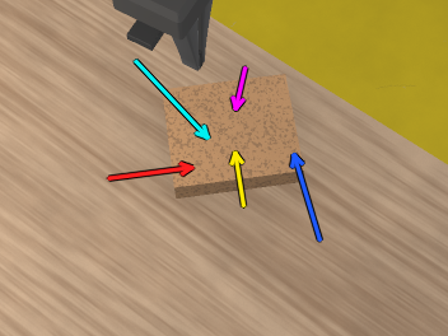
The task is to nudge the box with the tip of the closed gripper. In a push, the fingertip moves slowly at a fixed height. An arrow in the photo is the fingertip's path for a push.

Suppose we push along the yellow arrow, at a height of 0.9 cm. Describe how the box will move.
It slides along with almost no turn.
